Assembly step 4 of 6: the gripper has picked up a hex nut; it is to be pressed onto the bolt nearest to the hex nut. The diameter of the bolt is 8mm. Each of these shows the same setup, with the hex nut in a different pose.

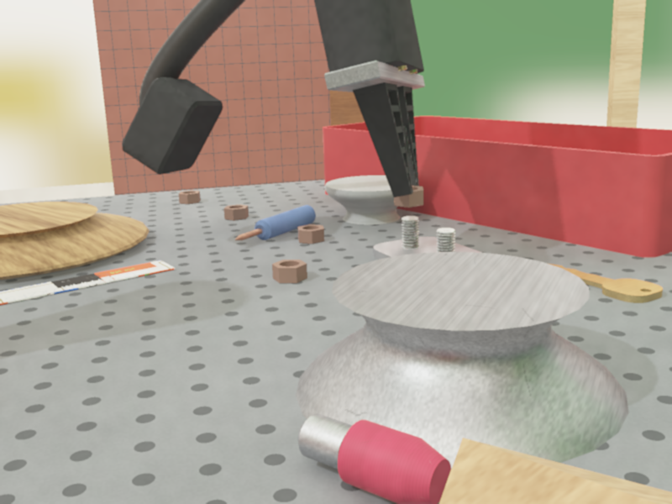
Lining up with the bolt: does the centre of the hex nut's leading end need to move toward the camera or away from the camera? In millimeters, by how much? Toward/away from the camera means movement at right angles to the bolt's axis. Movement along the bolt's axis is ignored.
Away, 6.8 mm

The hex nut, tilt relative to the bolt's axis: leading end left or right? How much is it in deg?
Right, 1°

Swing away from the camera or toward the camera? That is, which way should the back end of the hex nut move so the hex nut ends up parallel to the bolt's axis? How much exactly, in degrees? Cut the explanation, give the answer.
Away, 1°

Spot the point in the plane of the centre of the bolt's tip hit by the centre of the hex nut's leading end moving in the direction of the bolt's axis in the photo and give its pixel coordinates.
[408, 221]

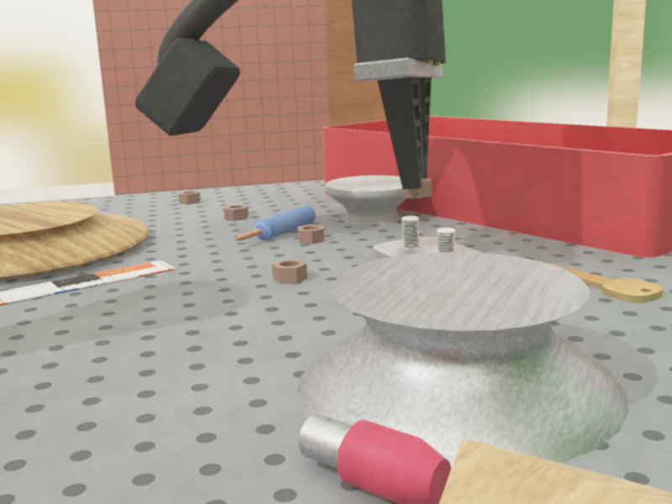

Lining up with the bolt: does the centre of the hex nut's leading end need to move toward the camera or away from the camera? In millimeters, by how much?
Away, 3.9 mm

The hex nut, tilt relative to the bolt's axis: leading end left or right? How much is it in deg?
Right, 4°

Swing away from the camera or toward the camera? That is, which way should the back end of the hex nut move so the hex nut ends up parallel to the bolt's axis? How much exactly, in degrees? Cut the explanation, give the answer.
Toward, 3°

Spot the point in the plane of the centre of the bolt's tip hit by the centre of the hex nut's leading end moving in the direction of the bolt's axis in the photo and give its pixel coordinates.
[417, 219]

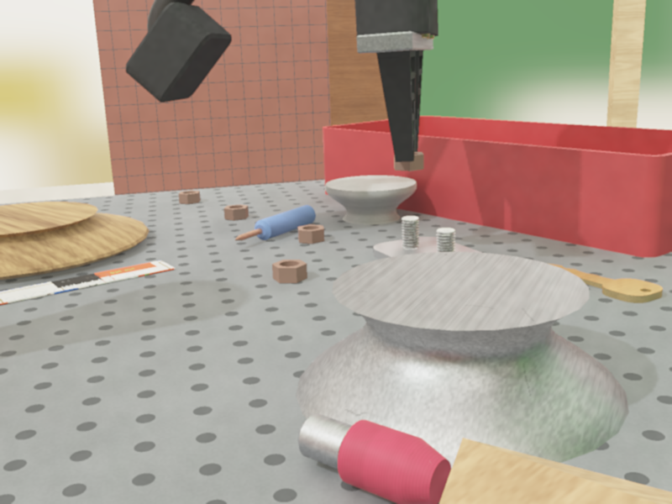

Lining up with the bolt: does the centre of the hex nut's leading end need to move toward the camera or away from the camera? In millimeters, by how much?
Toward, 1.8 mm

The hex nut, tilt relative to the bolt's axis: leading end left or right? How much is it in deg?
0°

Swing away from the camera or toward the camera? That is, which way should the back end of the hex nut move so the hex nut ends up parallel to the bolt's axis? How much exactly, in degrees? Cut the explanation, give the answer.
0°

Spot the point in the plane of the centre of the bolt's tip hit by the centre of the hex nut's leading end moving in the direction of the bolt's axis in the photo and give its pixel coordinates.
[409, 217]

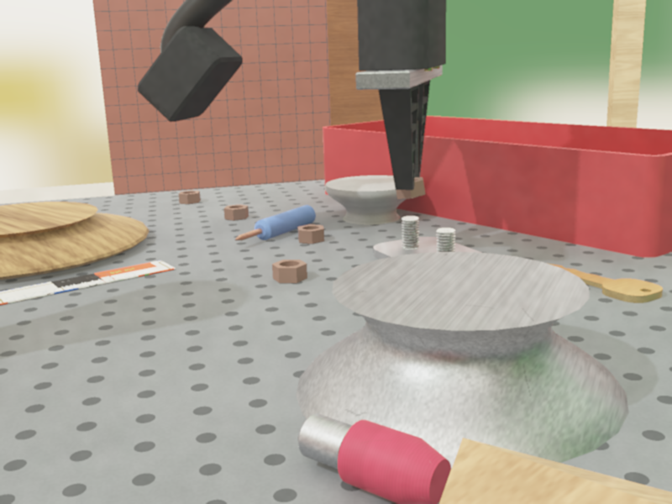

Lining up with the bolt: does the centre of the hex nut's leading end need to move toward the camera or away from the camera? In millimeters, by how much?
Toward, 4.5 mm

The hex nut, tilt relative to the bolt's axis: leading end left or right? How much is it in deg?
Right, 9°

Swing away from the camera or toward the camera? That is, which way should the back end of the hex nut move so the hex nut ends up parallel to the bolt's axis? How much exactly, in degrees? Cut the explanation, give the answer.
0°

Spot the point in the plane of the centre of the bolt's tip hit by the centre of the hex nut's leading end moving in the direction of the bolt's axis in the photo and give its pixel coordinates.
[411, 215]

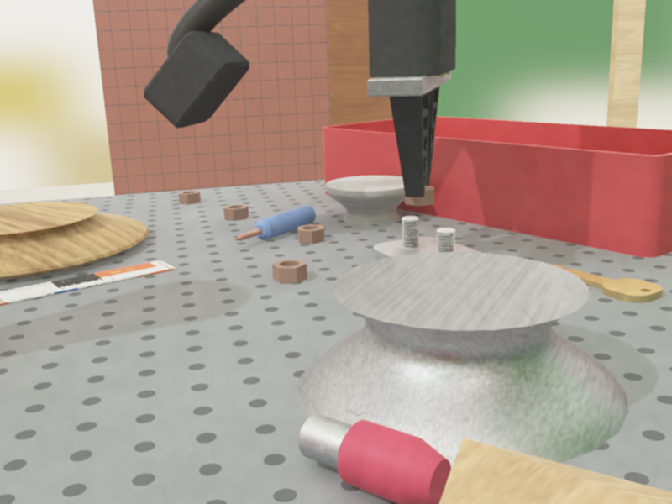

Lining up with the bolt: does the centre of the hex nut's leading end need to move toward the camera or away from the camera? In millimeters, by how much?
Away, 0.5 mm

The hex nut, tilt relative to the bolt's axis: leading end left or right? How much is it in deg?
Left, 1°

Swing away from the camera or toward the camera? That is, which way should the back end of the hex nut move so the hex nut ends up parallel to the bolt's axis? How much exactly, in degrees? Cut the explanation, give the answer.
Toward, 1°

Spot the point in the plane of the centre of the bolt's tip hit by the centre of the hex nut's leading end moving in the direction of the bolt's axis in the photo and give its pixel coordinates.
[419, 218]

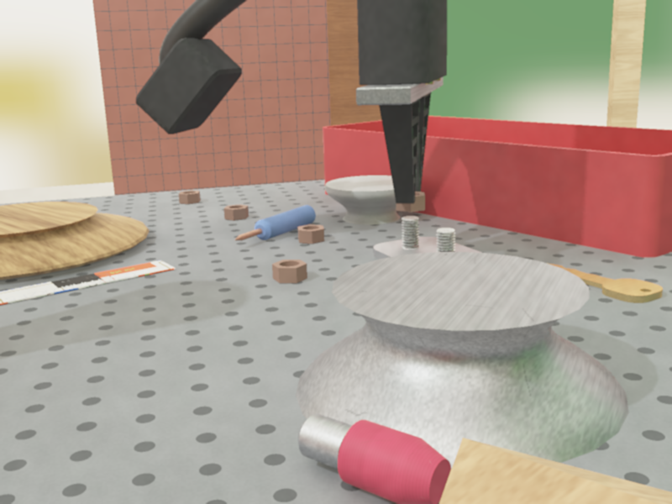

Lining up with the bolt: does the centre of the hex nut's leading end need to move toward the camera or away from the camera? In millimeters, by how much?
0.0 mm

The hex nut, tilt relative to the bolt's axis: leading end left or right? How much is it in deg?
0°

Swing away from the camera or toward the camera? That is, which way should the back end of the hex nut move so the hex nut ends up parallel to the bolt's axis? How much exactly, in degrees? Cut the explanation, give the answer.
0°

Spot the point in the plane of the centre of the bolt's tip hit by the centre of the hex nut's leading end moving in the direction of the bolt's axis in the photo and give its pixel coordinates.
[410, 217]

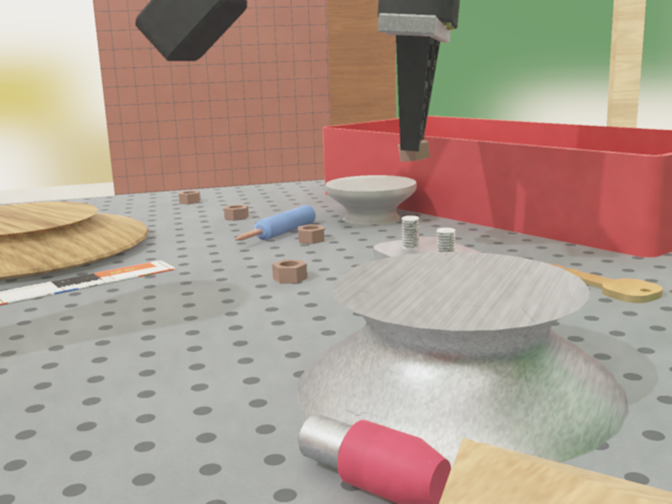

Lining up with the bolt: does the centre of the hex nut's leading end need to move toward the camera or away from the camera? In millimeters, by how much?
Away, 3.0 mm

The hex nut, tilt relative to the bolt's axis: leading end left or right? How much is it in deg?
Right, 7°

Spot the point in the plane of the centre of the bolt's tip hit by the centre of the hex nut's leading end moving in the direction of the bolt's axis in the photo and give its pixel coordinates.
[415, 219]

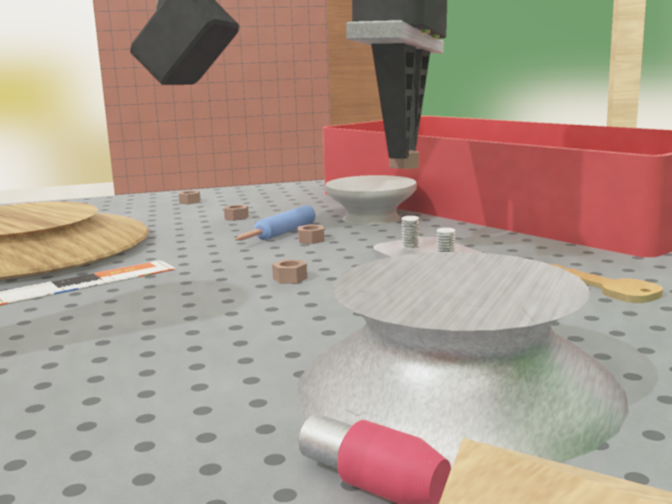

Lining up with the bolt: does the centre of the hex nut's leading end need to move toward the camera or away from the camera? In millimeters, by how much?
Away, 2.3 mm

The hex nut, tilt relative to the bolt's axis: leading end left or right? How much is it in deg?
Left, 1°

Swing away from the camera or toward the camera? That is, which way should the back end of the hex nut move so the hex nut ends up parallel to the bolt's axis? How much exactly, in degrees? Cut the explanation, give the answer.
Toward, 2°

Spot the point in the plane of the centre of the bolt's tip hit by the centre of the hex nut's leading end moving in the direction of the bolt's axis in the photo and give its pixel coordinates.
[404, 219]
